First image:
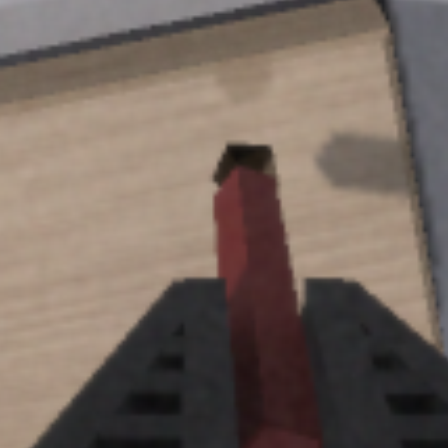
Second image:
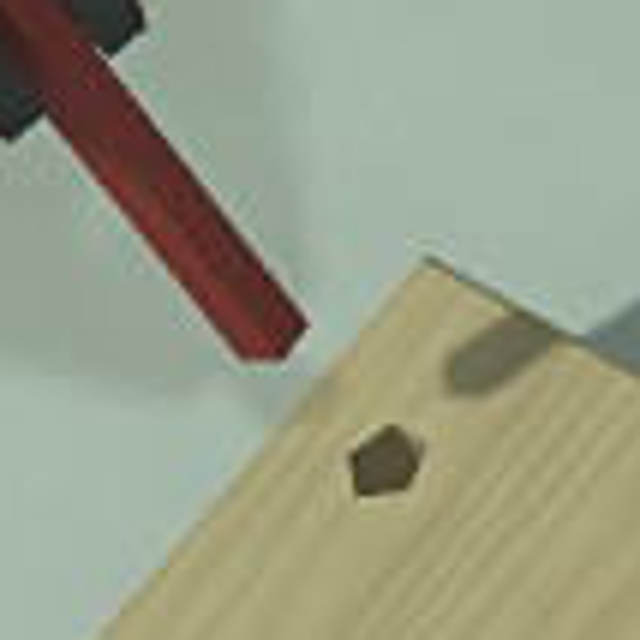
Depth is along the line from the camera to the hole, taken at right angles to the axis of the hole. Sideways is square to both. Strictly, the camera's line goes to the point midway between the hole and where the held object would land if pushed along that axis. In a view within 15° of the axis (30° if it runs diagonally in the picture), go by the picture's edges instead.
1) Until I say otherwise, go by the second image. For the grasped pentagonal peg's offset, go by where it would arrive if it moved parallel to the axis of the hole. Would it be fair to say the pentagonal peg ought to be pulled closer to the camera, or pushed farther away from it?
pulled
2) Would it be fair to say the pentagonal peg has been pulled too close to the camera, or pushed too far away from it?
pushed
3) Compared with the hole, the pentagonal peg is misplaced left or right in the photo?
Left
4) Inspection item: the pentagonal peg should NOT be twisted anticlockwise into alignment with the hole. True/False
False
